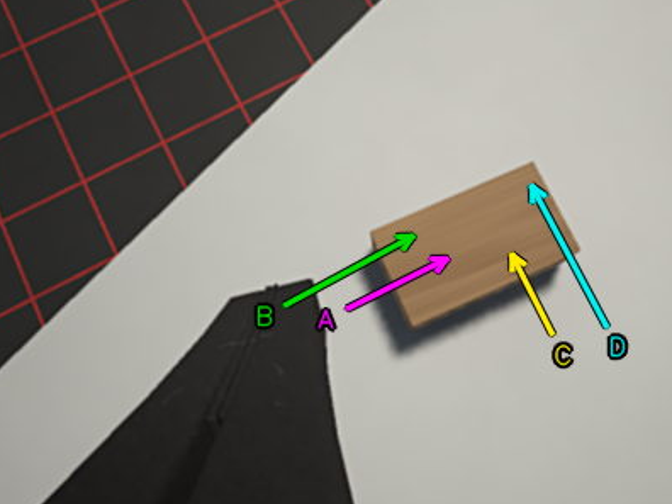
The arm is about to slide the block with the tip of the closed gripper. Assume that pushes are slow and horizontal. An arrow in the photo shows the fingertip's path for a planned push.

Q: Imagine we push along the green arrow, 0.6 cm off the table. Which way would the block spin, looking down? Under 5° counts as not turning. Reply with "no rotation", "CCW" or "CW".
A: CW
